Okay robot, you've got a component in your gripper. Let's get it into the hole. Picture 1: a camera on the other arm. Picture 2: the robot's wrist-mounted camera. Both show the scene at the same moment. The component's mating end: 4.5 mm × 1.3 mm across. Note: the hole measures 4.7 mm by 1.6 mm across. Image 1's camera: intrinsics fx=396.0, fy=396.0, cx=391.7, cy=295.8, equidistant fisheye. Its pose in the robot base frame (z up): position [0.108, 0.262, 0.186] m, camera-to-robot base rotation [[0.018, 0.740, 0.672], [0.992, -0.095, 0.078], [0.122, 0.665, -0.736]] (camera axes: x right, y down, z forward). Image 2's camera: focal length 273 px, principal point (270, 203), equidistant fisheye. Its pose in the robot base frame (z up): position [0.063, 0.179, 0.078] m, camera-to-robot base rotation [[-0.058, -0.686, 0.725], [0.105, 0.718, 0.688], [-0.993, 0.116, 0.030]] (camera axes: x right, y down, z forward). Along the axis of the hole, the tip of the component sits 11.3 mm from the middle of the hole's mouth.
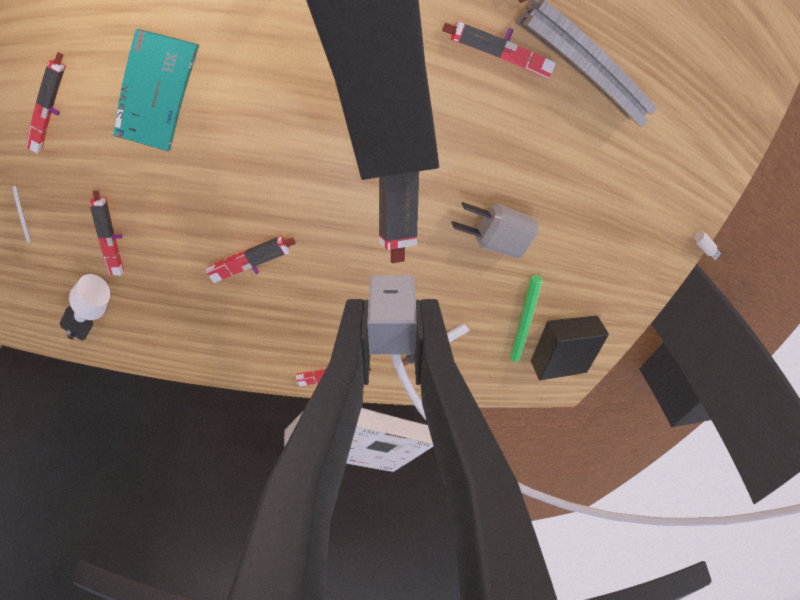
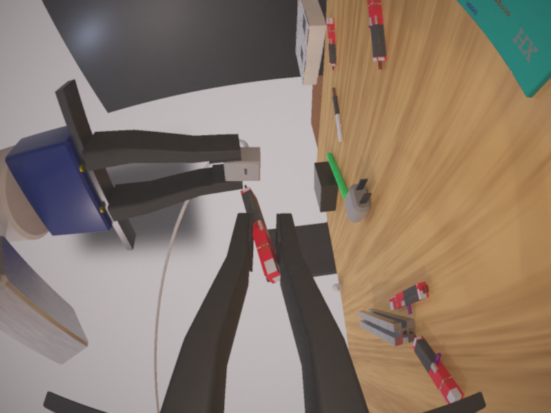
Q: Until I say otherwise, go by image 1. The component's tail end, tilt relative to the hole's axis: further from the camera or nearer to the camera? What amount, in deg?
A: 14° further
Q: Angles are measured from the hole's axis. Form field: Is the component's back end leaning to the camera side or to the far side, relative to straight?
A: The back end leans 14° to the far side.
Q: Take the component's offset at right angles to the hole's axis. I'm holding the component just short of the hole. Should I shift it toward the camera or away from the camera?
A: I should shift it toward the camera.
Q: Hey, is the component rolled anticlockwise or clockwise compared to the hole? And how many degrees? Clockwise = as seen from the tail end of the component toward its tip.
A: 23° anticlockwise
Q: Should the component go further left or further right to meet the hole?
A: left
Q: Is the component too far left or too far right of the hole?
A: right
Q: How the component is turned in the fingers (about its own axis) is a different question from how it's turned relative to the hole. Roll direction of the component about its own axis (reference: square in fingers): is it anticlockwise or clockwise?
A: anticlockwise
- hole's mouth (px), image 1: (390, 291)
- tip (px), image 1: (397, 261)
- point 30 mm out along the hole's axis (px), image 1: (390, 209)
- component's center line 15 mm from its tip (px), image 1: (398, 213)
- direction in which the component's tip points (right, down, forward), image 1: [-0.01, 0.86, 0.51]
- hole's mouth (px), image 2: (245, 171)
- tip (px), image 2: (246, 187)
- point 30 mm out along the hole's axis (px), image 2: (242, 208)
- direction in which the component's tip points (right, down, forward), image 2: [-0.26, -0.68, 0.68]
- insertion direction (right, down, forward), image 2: [-0.01, -0.70, 0.71]
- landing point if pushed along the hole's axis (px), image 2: (247, 174)
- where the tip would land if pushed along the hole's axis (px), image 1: (397, 289)
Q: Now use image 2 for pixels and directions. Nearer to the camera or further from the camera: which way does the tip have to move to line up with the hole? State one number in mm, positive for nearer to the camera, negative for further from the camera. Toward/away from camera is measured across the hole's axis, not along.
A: 2
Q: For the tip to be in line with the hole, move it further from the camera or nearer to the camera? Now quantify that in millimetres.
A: 2 mm nearer
